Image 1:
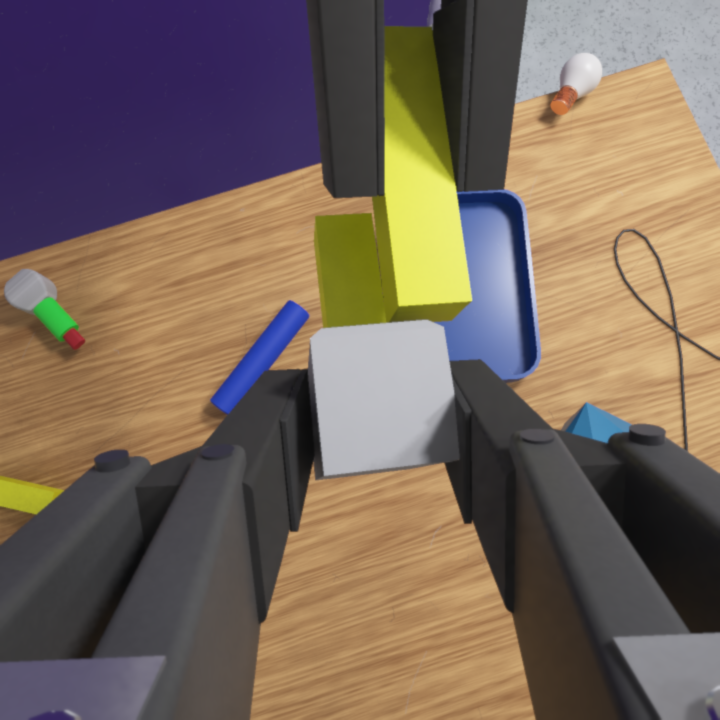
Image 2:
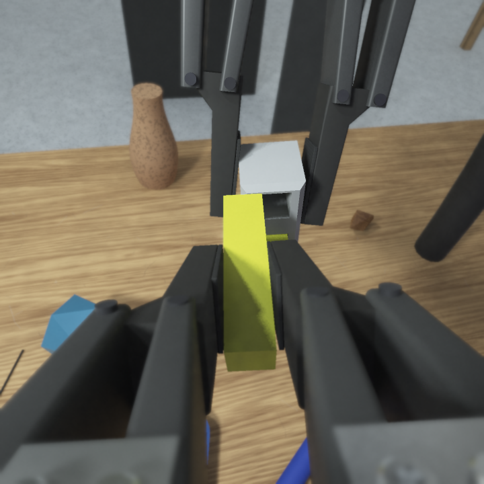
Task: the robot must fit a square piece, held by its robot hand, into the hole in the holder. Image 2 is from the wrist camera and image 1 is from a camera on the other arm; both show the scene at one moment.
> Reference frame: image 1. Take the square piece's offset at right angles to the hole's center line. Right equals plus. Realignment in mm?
-12.6 mm

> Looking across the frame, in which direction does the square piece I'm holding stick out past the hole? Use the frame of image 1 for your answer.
To the right.

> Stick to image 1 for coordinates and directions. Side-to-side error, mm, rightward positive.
12.6 mm

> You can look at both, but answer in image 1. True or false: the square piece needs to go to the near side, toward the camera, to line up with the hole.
False

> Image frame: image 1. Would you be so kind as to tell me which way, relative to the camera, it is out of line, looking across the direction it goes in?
Toward the camera

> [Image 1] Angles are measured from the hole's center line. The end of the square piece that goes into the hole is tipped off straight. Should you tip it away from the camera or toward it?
toward

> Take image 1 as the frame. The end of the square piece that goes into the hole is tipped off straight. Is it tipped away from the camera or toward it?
away
